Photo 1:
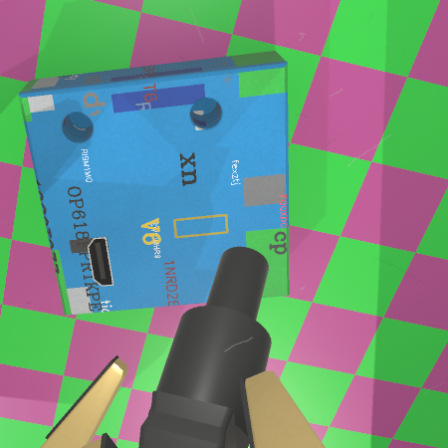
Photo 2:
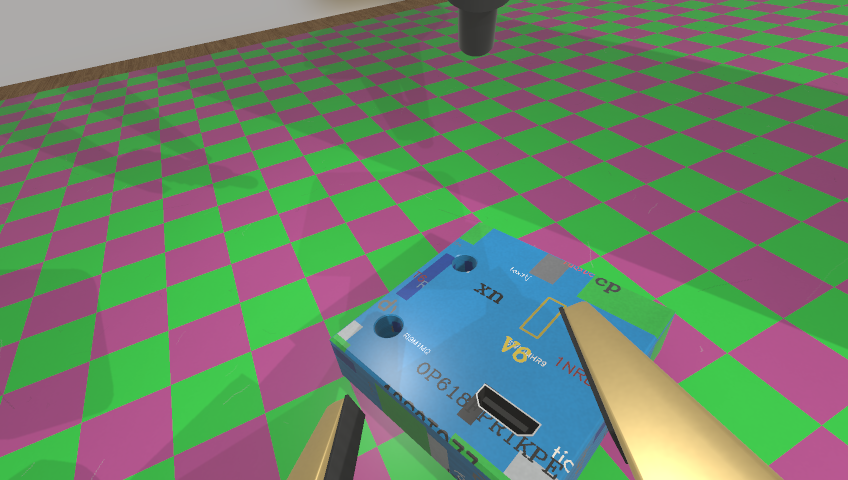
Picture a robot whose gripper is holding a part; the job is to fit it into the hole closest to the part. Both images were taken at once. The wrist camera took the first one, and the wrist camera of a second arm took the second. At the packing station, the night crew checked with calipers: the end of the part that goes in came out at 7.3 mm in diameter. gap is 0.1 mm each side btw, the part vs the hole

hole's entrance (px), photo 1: (206, 113)
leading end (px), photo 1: (245, 262)
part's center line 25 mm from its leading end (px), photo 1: (202, 412)
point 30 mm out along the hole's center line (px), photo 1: (217, 154)
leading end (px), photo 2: (476, 43)
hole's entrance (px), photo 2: (464, 262)
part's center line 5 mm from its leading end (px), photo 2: (477, 23)
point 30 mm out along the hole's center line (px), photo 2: (459, 176)
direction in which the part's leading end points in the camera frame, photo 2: [0.07, 0.36, 0.93]
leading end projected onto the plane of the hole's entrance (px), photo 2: (480, 269)
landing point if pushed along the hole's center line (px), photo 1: (210, 136)
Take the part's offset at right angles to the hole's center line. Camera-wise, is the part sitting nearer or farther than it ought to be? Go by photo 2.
nearer
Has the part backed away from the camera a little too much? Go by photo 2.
No
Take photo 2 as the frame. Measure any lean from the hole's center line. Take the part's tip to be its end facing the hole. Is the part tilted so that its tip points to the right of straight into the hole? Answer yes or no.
no
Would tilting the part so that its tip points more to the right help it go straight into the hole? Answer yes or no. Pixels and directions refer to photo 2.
yes
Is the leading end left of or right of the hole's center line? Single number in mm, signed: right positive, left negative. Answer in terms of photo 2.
4.8
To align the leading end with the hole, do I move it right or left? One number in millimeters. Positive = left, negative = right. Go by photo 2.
4.8
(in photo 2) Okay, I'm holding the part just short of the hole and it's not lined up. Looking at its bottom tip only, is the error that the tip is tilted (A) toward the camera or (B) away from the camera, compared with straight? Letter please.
B
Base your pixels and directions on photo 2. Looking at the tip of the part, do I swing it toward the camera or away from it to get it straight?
Toward
